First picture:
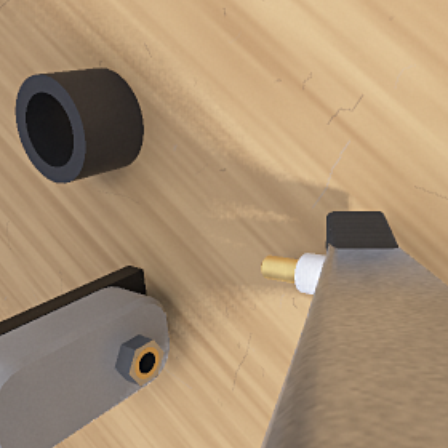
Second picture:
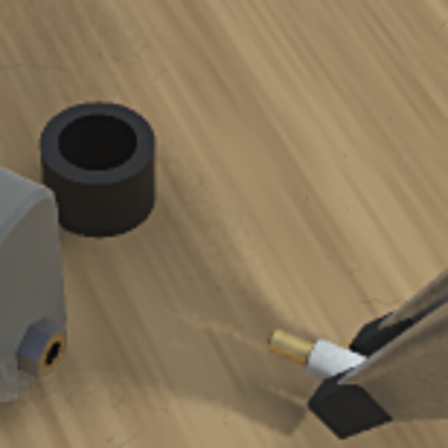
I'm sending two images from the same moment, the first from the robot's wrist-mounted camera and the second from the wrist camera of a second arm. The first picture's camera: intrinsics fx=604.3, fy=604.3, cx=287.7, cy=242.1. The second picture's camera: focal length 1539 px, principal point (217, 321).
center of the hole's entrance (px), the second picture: (52, 353)
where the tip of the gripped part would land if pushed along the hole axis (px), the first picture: (151, 240)
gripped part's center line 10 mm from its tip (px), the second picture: (309, 355)

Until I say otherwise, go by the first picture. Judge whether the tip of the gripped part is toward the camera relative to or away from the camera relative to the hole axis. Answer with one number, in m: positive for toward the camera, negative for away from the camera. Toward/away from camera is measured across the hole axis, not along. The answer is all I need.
0.014
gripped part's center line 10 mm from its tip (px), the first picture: (301, 272)
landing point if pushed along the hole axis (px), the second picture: (133, 274)
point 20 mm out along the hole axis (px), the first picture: (201, 383)
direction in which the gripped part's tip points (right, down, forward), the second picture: [-0.89, -0.37, 0.25]

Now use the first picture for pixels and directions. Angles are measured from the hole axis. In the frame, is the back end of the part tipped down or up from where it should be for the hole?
up

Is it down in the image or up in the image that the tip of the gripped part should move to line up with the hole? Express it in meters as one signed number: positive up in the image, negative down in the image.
-0.032
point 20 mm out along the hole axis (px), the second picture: (128, 390)

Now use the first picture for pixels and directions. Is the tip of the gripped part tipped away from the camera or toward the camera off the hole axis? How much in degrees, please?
away, 1.5°
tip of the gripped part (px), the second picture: (270, 338)
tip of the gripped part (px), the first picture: (265, 266)
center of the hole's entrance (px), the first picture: (147, 362)

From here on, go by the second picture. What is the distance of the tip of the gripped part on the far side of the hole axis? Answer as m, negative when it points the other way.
0.024
